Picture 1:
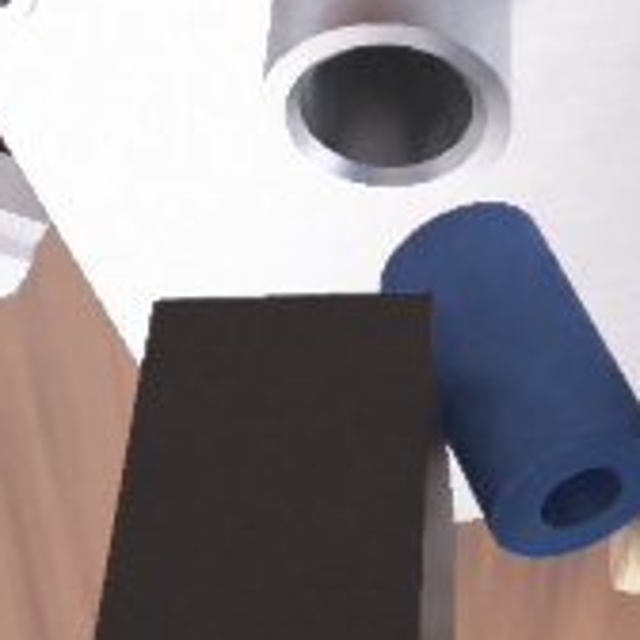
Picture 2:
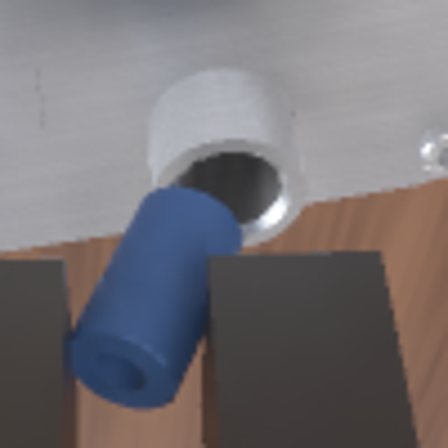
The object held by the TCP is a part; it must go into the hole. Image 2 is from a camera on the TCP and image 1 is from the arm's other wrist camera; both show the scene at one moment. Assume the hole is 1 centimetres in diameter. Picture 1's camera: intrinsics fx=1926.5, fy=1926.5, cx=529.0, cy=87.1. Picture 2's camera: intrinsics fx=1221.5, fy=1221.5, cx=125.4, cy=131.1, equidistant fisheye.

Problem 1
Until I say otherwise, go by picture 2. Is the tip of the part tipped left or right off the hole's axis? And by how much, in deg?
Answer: right, 22 deg
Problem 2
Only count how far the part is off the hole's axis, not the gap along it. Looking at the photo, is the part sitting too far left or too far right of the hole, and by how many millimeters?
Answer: Too far left, 3.8 mm
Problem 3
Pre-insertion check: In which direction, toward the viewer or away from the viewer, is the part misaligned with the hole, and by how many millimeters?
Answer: Toward the viewer, 4.4 mm
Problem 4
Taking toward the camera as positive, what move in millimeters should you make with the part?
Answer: -4.4 mm
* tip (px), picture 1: [460, 266]
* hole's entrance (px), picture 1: [385, 118]
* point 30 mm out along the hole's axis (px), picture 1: [358, 578]
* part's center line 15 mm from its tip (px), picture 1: [568, 471]
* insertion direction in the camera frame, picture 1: [-0.01, -0.70, 0.72]
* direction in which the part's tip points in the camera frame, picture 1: [-0.39, -0.63, 0.67]
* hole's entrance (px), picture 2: [229, 196]
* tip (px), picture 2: [190, 228]
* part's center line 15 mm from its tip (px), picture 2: [127, 356]
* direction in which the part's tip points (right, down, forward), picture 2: [0.37, -0.63, 0.68]
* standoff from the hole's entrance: 7.8 mm
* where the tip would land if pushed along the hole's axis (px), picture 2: [186, 166]
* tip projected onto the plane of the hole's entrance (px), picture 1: [462, 164]
